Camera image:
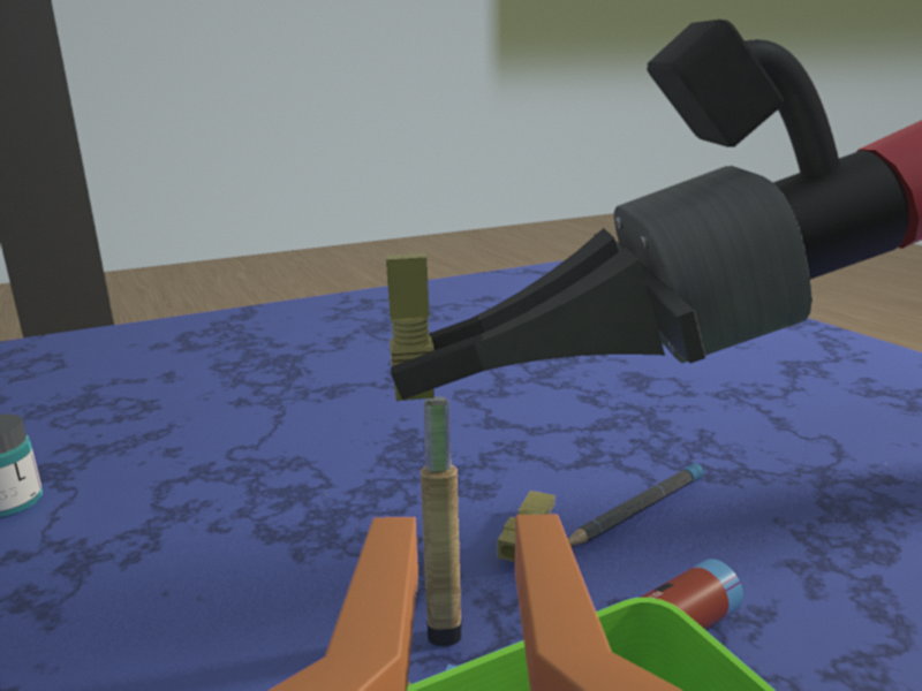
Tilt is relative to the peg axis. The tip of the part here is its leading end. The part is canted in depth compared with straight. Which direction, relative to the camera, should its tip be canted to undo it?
Toward the camera
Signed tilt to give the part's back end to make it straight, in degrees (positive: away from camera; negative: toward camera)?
+2°
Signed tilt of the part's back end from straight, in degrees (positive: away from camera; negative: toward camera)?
-2°
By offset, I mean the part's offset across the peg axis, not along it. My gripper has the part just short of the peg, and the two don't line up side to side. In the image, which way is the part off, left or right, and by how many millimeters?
Left, 9.0 mm
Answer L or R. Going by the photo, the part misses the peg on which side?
L
